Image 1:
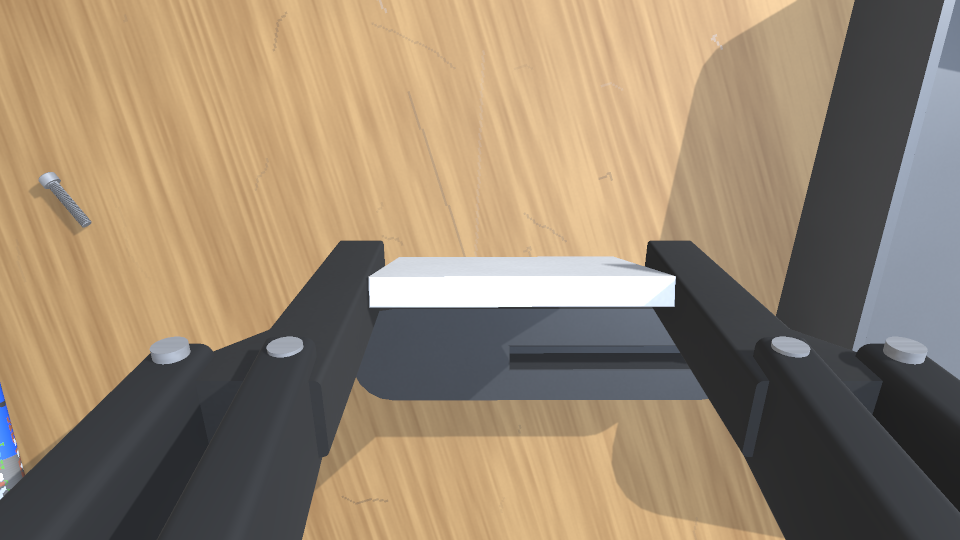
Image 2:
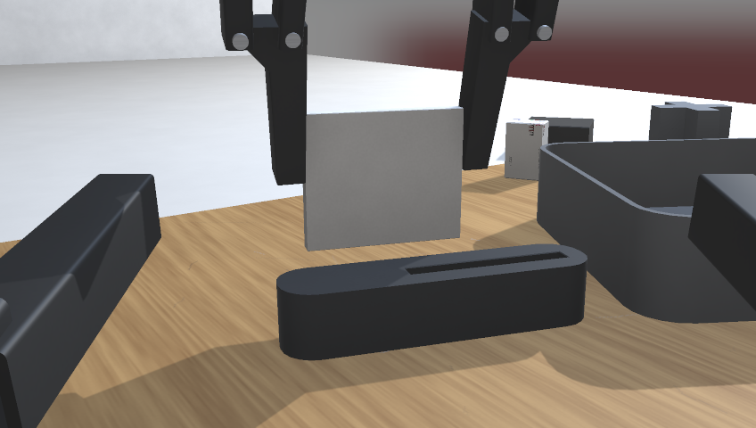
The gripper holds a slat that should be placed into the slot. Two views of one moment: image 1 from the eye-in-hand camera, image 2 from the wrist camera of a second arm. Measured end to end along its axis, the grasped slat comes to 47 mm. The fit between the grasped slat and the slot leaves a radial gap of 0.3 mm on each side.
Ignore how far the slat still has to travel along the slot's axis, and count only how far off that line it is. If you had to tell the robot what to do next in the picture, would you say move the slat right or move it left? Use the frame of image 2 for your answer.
I'd say move it right.
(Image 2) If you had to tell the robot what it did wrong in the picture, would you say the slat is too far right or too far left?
I'd say it's too far left.
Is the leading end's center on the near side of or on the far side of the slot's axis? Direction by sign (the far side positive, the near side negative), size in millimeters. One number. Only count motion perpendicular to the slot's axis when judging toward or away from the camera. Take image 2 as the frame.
13.0
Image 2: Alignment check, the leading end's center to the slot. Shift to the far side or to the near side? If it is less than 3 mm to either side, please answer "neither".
Near side
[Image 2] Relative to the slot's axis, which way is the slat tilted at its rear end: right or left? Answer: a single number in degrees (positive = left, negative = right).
-1
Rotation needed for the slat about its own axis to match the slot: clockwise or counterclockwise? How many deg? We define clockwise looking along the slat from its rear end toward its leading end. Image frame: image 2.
0°
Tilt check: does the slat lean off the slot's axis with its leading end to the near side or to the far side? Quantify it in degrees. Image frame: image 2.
0°
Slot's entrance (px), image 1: [614, 358]
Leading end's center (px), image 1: [506, 267]
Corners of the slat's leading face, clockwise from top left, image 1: [399, 256], [613, 256], [612, 277], [399, 278]
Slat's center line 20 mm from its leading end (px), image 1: [512, 275]
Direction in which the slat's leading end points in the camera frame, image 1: [-0.02, -0.10, 0.99]
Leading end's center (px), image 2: [383, 242]
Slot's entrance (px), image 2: [488, 262]
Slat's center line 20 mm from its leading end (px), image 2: [383, 186]
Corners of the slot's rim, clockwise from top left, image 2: [405, 268], [559, 251], [568, 257], [411, 274]
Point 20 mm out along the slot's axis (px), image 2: [490, 204]
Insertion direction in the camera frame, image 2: [0.01, 0.97, 0.26]
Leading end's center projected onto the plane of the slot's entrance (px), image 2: [383, 248]
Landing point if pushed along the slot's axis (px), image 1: [506, 266]
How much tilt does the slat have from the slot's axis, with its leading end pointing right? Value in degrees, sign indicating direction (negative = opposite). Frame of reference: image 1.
0
